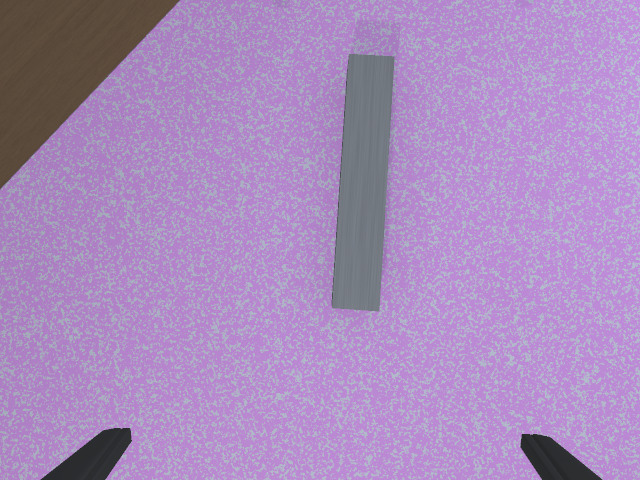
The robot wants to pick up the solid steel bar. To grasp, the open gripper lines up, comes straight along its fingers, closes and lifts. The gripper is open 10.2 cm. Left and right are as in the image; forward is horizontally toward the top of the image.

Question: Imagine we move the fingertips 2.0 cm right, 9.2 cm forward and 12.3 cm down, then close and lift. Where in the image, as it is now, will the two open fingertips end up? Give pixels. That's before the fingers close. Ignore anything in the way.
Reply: [272, 182] and [446, 183]

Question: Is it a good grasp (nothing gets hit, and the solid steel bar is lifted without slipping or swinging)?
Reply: Yes

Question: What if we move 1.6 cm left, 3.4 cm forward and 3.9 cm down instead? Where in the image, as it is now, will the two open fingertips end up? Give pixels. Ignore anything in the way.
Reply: [143, 292] and [420, 295]

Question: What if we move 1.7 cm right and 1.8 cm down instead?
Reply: [215, 408] and [547, 413]

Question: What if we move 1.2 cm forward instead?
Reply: [133, 386] and [518, 391]

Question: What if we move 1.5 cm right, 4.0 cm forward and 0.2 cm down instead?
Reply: [193, 283] and [567, 286]
